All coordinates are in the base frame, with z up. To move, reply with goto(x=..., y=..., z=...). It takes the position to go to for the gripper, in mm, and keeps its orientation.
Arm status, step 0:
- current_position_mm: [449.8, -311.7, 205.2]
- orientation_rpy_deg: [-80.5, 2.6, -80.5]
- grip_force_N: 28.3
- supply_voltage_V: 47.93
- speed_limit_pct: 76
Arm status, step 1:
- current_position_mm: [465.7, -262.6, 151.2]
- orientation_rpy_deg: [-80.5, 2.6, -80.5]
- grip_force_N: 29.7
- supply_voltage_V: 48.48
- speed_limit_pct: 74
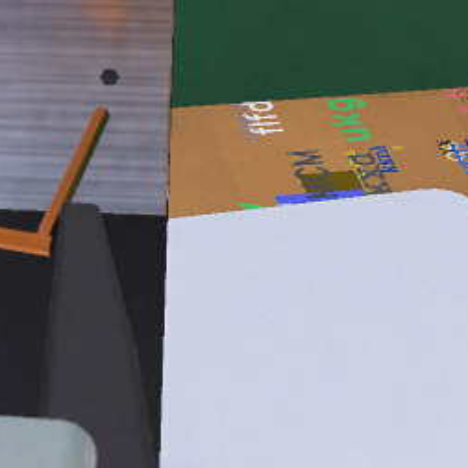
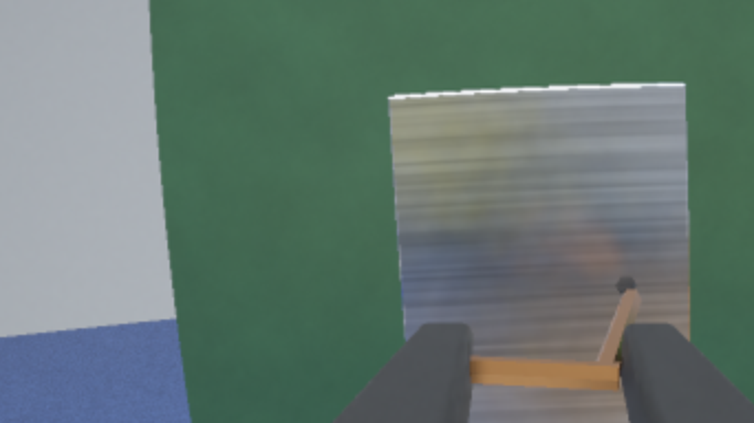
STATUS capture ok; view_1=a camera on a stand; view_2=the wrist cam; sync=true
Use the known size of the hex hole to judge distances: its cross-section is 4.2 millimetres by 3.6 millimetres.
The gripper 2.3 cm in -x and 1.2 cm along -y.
goto(x=442.7, y=-274.6, z=151.2)

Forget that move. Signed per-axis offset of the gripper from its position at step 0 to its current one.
[15.9, 49.1, -54.0]
